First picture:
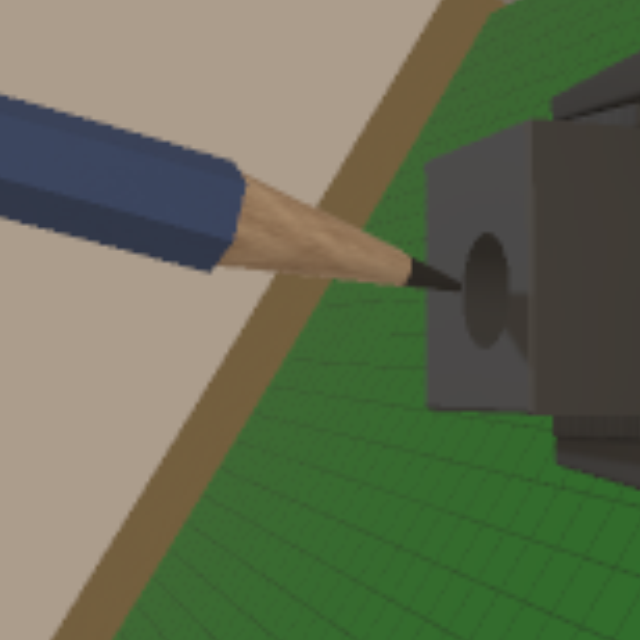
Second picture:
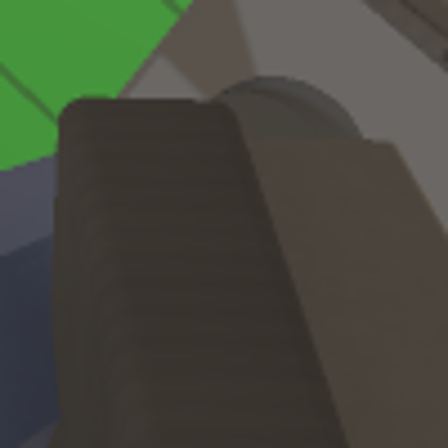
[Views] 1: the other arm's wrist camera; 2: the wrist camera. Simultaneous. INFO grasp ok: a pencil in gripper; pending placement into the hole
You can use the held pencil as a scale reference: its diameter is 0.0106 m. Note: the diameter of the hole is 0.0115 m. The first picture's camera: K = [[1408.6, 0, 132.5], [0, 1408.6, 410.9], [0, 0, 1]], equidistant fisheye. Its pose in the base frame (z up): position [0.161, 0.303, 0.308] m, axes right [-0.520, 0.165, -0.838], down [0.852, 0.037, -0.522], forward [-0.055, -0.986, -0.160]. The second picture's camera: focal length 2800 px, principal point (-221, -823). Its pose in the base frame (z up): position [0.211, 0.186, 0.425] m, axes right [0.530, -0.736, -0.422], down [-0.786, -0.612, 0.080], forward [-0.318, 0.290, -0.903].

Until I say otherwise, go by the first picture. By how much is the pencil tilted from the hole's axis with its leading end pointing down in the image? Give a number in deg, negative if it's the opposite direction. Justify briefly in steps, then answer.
Leading end at (458, 287)
30 mm back along its center line: (173, 203)
If it were straight, that would be at (155, 279)
The difference has a component of 75.7 px up in the image
At about 10.99 px/mm, that's 75.7 / 10.99 = 6.9 mm
Its back end leans asin(6.9 / 30) = 13° that way, so its leading end points down in the image
Answer: +13
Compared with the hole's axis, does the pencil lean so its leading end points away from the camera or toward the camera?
Away
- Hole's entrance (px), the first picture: (485, 291)
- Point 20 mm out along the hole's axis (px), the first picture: (289, 285)
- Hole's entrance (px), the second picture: (277, 175)
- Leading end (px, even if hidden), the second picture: (278, 179)
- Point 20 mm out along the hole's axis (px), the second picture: (307, 172)
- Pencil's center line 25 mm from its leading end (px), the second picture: (202, 220)
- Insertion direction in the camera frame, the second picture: [0.08, 0.34, 0.94]
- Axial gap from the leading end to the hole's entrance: 2.8 mm
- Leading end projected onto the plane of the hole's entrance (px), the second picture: (274, 179)
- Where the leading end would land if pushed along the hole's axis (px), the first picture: (485, 287)
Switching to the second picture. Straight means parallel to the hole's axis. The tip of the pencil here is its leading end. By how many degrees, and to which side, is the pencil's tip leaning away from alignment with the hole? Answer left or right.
14 degrees, right
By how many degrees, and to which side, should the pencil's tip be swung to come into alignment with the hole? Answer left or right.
14 degrees, left
